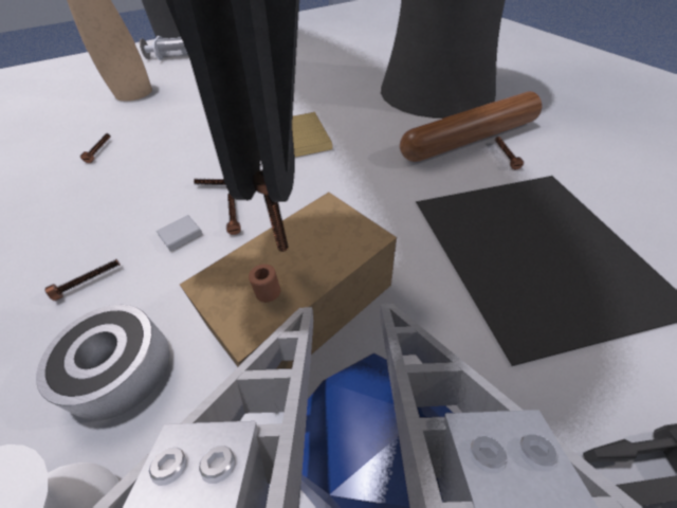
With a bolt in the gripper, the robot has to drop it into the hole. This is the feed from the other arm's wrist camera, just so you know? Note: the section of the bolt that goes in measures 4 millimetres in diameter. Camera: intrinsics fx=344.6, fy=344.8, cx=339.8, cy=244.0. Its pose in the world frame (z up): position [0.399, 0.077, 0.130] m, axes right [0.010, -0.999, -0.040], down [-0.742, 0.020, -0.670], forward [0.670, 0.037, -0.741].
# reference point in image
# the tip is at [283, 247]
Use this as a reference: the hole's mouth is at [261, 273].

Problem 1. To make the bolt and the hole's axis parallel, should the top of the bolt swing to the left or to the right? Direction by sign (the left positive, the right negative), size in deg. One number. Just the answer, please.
0
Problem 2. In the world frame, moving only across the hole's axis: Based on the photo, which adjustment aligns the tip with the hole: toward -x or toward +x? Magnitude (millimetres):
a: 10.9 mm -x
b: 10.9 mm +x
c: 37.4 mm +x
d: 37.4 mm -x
a
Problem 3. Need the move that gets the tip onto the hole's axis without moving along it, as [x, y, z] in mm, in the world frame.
[-10.9, 5.6, 0.0]
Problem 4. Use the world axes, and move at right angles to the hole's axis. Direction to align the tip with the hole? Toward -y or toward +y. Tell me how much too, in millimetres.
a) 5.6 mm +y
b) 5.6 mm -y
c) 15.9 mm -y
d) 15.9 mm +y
a
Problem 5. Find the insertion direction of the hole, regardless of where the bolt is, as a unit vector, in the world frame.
[0.00, 0.00, -1.00]
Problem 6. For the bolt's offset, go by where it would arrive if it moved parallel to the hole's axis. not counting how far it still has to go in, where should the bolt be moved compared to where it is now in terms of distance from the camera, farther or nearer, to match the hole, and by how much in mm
nearer, 8.3 mm
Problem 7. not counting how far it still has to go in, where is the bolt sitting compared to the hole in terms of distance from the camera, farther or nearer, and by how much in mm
farther, 8.3 mm
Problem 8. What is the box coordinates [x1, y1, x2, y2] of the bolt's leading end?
[277, 243, 288, 252]
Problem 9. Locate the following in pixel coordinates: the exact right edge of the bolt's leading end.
[288, 246]
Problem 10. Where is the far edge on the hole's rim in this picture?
[260, 268]
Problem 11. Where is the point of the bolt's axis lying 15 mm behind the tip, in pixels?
[275, 215]
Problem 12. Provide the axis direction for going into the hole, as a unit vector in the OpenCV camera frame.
[0.04, 0.67, 0.74]
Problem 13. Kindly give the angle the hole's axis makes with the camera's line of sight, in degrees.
40 deg
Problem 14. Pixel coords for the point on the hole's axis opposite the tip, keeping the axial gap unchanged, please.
[261, 273]
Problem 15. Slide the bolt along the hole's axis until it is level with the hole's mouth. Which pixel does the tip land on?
[283, 248]
